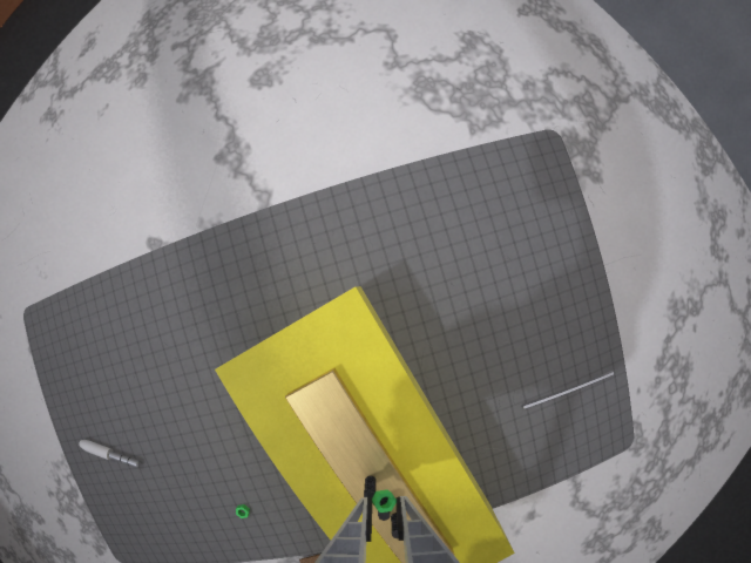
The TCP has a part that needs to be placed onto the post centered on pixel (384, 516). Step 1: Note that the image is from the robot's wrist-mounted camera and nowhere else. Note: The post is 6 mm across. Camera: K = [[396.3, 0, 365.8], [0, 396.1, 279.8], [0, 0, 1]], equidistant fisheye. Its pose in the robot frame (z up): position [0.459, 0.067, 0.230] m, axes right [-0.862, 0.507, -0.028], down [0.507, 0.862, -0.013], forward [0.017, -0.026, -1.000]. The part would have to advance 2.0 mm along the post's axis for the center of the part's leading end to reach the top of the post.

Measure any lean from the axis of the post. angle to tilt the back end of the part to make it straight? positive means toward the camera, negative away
-12°

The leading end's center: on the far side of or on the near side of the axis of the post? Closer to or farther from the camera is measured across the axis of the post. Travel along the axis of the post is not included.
near side

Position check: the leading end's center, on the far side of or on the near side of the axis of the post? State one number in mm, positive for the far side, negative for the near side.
-11.2

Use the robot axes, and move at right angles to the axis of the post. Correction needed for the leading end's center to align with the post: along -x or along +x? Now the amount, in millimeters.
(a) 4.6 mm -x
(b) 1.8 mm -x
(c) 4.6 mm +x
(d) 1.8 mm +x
c

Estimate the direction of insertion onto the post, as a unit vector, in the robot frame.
[0.00, 0.00, -1.00]

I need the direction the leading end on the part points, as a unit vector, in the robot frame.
[0.40, 0.00, -0.92]

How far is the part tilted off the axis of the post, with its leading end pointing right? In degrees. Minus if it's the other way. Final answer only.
-21

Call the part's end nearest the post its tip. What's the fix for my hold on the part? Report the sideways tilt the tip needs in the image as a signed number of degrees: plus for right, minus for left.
21°

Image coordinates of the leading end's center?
(382, 499)

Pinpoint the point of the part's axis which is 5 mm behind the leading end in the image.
(385, 502)

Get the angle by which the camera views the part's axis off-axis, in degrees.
28

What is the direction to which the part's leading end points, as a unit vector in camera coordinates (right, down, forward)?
[-0.32, 0.21, 0.92]

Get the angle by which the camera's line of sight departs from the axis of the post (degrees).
33

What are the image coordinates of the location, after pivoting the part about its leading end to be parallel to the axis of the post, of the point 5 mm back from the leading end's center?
(382, 504)

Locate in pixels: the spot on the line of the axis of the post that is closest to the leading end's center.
(384, 518)

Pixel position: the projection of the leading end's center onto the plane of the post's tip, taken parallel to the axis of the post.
(382, 497)
